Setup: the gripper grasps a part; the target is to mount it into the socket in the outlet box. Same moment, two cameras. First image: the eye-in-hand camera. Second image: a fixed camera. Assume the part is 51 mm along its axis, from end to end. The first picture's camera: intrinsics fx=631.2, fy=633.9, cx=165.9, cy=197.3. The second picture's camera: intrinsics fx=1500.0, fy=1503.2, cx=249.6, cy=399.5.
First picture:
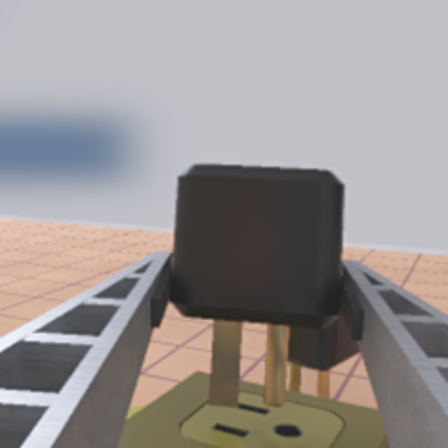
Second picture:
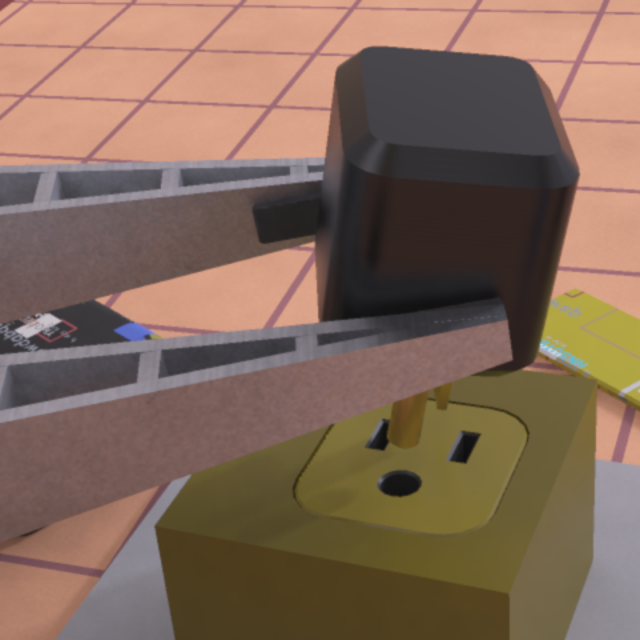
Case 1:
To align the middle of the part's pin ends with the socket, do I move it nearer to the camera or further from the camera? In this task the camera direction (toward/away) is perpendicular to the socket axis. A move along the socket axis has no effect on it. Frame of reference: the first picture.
further

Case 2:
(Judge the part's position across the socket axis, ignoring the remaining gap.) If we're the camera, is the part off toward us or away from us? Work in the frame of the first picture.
toward us

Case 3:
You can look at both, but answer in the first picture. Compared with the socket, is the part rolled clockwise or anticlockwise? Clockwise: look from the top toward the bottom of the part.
anticlockwise

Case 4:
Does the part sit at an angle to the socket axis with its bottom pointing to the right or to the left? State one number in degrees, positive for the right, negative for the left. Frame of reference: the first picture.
-2.0

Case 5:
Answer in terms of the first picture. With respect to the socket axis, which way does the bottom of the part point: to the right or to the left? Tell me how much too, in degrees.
left, 2.0°

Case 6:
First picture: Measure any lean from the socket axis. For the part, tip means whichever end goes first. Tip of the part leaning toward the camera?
Yes

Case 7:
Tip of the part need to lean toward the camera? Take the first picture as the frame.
No

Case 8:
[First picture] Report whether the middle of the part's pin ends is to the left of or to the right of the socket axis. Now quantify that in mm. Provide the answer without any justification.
left, 4 mm

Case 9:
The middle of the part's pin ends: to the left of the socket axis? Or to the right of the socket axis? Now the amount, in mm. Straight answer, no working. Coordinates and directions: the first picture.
left, 4 mm

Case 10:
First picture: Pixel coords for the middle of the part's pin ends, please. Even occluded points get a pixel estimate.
(247, 402)

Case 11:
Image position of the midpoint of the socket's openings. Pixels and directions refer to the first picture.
(262, 424)

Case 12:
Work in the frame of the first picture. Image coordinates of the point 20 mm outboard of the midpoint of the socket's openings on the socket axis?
(264, 337)

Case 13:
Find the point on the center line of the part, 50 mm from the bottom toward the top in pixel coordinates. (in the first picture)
(259, 177)

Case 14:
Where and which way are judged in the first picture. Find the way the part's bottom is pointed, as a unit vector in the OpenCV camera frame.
[-0.07, 0.99, -0.08]

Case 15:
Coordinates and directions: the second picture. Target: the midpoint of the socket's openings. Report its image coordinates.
(412, 460)

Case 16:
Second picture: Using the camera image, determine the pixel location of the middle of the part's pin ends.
(400, 416)

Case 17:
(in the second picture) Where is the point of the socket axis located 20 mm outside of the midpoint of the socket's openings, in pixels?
(405, 345)

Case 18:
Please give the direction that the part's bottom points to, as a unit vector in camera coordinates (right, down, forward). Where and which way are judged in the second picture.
[-0.08, 0.81, 0.58]

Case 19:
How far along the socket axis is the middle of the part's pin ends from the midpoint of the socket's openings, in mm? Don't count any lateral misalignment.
5 mm

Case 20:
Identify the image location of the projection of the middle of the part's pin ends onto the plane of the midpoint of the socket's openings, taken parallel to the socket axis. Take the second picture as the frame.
(402, 446)

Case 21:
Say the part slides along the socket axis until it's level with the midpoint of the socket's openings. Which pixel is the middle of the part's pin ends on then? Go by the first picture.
(246, 425)

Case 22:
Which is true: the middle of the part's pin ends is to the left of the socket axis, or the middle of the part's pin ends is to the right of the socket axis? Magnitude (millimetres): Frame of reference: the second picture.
left, 1 mm

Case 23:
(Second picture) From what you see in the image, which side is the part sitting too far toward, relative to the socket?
The left
